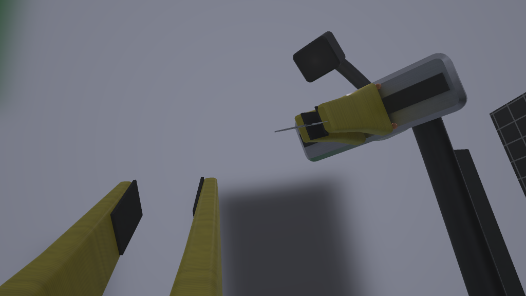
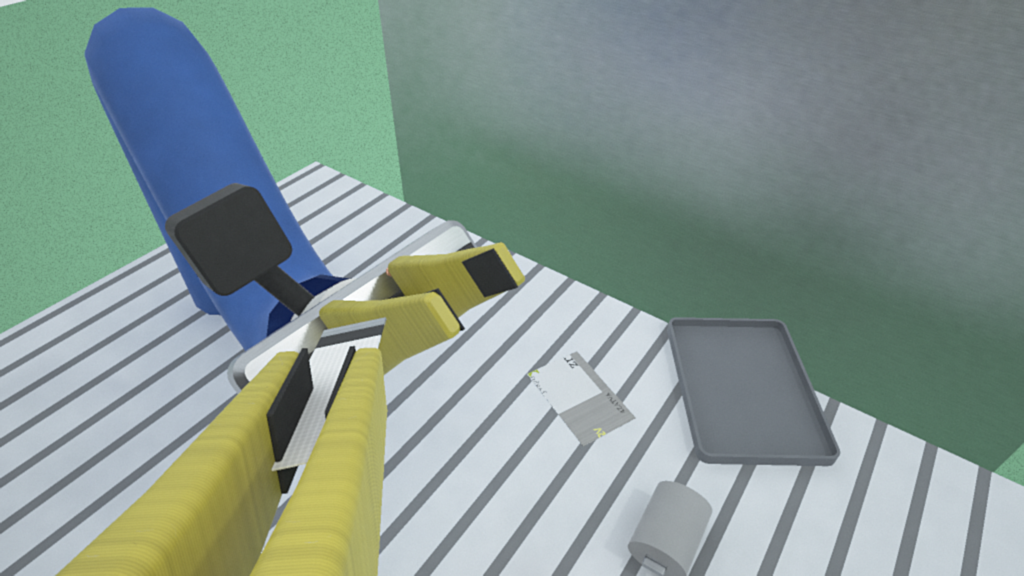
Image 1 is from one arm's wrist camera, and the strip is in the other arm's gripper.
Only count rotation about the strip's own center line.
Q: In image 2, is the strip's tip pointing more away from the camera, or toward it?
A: Away
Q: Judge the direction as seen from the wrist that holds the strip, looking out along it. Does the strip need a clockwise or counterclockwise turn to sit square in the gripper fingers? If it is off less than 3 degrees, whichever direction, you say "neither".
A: Clockwise
